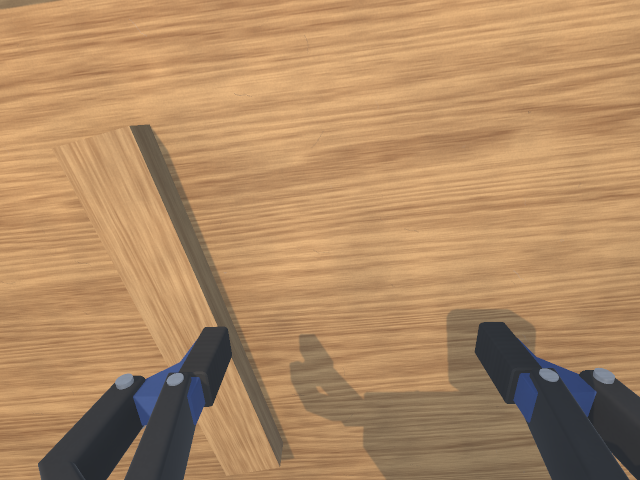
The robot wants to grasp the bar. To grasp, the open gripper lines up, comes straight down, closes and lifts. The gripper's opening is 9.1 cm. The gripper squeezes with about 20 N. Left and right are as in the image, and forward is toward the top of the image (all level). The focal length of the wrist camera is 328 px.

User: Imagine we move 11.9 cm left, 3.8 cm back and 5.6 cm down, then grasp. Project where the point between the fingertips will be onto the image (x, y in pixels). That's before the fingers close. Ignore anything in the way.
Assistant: (137, 328)

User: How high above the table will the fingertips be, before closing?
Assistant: 0.9 cm

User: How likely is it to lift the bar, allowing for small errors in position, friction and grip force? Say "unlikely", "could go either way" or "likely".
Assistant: unlikely
